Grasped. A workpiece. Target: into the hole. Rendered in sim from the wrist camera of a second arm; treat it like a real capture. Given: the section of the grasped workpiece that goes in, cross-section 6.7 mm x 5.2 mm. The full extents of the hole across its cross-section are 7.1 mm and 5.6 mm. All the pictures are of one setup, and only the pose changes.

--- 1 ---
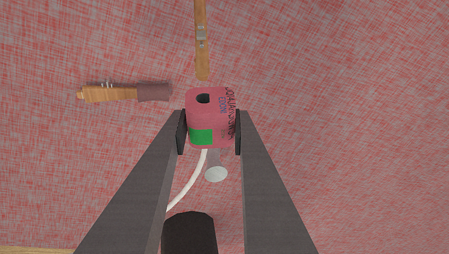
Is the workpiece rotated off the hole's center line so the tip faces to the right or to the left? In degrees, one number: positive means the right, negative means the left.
0

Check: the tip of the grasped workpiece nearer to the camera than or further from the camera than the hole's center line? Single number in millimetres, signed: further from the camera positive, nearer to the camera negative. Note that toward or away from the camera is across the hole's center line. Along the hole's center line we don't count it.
0
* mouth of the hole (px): [204, 98]
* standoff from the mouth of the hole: 11 mm

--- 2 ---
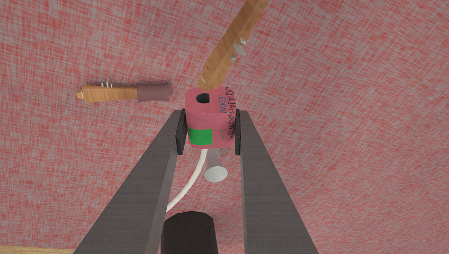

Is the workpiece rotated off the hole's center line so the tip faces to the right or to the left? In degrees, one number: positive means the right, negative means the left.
-30

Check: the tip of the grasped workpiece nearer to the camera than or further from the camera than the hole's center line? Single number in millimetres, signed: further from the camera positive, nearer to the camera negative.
-10
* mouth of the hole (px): [204, 98]
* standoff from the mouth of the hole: 13 mm

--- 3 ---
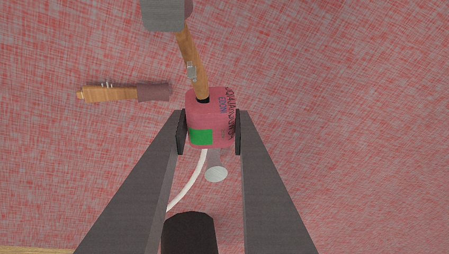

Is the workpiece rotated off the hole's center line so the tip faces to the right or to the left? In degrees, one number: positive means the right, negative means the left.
12

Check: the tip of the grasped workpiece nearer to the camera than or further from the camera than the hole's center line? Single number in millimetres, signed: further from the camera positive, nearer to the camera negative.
1
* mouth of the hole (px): [204, 98]
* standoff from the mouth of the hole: 2 mm

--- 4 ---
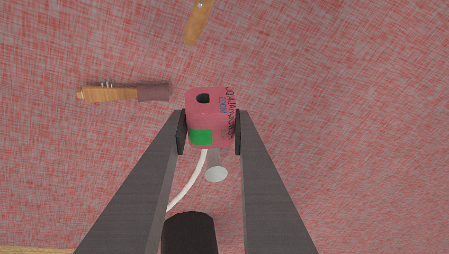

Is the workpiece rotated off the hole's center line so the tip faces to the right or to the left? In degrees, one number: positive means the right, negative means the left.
-20

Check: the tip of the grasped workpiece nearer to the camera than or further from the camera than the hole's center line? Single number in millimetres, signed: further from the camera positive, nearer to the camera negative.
-1
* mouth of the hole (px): [204, 98]
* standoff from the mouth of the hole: 28 mm

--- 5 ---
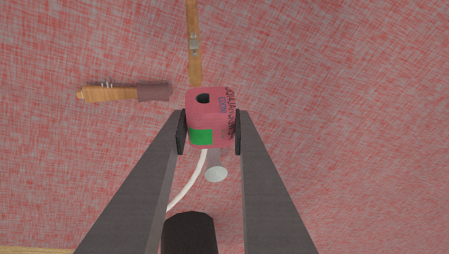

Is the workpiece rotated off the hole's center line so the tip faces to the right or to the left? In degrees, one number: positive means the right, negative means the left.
0

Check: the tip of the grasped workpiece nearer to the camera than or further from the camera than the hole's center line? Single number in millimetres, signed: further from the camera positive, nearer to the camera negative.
0
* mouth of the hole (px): [204, 98]
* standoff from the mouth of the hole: 8 mm

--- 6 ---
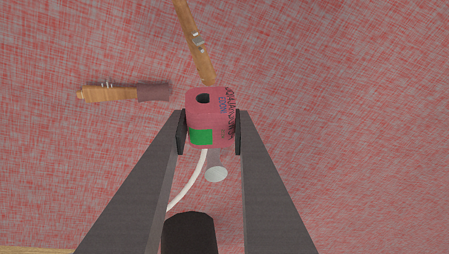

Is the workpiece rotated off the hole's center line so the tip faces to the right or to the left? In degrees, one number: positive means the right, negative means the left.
17

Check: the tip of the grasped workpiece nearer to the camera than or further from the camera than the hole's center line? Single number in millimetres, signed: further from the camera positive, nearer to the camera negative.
2
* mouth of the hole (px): [204, 98]
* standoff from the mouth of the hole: 7 mm

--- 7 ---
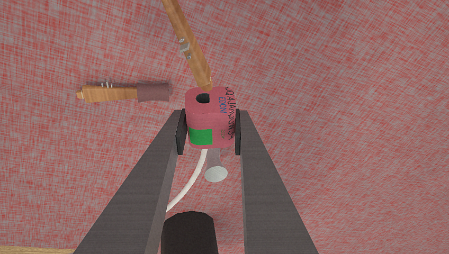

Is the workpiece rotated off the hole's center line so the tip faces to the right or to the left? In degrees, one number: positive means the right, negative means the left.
20

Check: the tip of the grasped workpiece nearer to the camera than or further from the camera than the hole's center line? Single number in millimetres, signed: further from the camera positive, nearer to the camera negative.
0
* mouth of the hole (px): [204, 98]
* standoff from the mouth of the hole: 5 mm

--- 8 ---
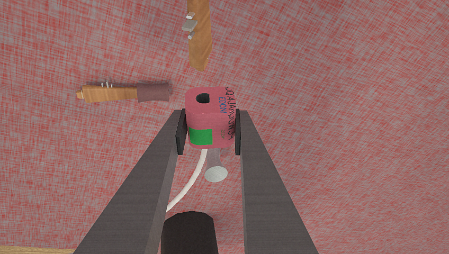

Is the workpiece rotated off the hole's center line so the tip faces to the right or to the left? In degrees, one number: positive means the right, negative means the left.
0

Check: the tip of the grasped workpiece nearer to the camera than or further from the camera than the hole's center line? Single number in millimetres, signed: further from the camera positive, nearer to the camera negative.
-3
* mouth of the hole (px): [204, 98]
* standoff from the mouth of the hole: 18 mm
